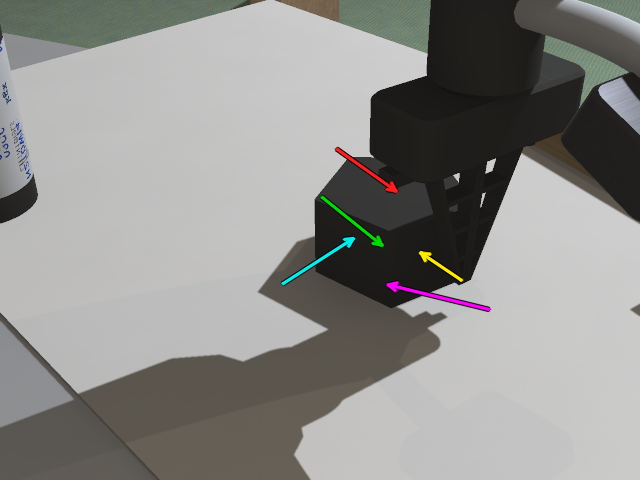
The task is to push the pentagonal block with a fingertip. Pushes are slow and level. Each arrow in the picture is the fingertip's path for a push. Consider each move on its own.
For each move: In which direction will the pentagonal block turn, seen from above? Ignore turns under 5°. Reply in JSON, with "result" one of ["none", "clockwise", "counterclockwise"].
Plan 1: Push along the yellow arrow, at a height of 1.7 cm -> {"result": "none"}
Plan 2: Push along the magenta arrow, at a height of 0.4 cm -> {"result": "clockwise"}
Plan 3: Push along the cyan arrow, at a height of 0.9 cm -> {"result": "clockwise"}
